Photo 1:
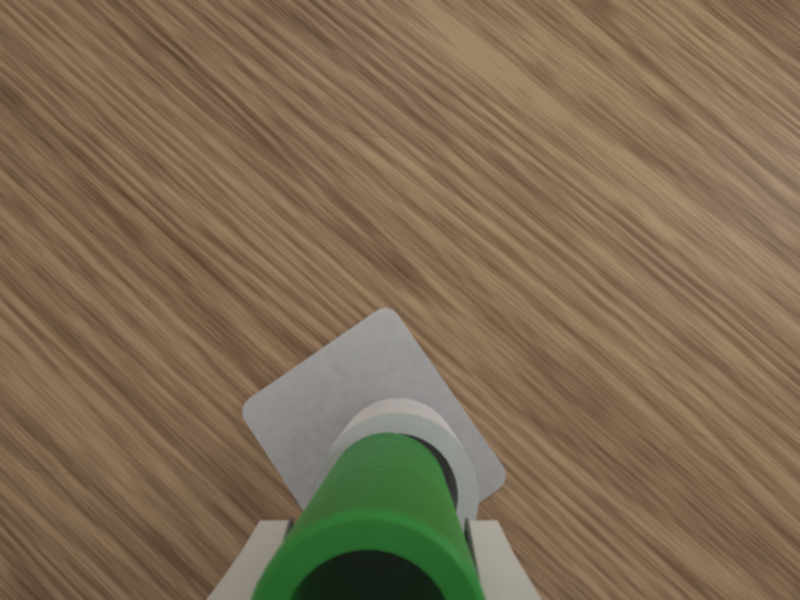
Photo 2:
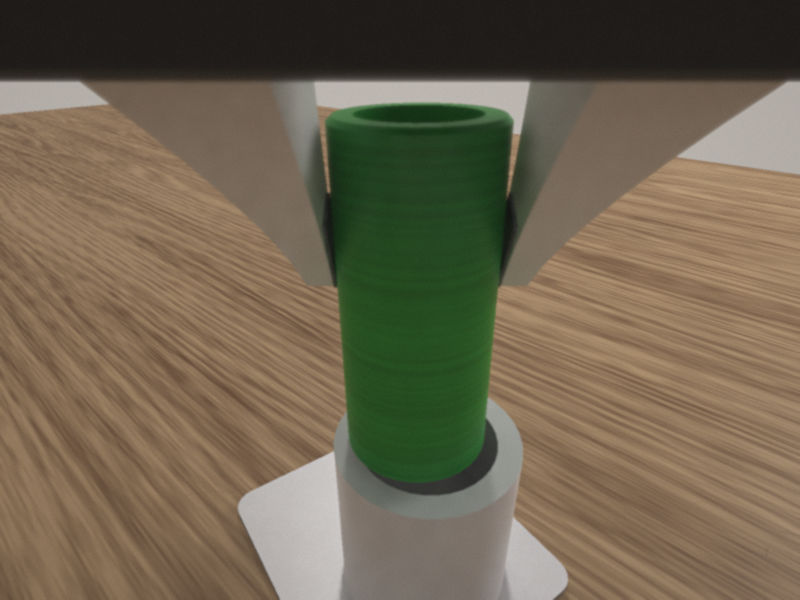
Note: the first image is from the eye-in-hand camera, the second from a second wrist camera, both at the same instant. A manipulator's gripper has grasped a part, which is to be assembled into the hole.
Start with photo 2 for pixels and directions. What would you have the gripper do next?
Move the part 3 mm to the right and 1 mm toward the viewer. Then slide it straight in.
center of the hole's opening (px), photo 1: (397, 495)
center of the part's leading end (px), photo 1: (386, 493)
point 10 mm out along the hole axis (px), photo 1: (396, 505)
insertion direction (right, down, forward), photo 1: [0.00, 0.11, 0.99]
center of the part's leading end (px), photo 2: (415, 428)
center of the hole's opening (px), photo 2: (427, 438)
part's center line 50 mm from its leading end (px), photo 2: (417, 254)
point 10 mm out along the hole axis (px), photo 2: (428, 408)
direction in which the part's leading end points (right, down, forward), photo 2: [0.01, 0.88, 0.47]
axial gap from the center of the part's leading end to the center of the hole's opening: 2 mm
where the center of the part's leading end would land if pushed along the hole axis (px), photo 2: (415, 434)
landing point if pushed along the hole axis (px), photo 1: (387, 491)
